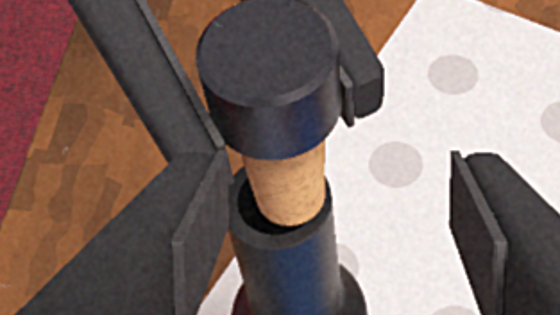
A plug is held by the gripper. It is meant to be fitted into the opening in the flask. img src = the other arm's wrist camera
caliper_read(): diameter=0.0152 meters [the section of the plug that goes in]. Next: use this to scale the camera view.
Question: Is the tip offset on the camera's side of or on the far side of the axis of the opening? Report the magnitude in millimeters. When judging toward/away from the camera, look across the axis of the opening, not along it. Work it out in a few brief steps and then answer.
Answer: Tip at (290, 195), opening at (277, 198)
Gap along the axis ≈ 6.8 mm
Pushed straight in, it lands at (293, 213)
Its miss has a component of 17.0 px towards the camera
Scale that way ≈ 4.55 px/mm
Offset = 17.0 / 4.55 = 3.7 mm
So: 3.7 mm to the camera's side

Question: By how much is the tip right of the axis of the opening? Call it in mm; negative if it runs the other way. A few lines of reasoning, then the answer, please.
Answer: Tip at (290, 195), opening at (277, 198)
Gap along the axis ≈ 6.8 mm
Pushed straight in, it lands at (293, 213)
Its miss has a component of 14.0 px right
Scale that way ≈ 5.23 px/mm
Offset = 14.0 / 5.23 = 2.7 mm
So: 2.7

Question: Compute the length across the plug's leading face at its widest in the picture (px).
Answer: 68

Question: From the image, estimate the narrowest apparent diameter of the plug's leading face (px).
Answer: 58

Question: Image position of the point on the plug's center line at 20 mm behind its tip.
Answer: (280, 134)

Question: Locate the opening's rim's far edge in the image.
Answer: (271, 165)

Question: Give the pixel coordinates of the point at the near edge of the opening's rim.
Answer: (283, 234)

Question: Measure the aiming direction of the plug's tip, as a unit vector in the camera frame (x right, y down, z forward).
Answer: [0.04, 0.61, 0.79]

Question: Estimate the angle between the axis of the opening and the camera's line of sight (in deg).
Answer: 31

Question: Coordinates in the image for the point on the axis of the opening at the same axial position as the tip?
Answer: (273, 180)
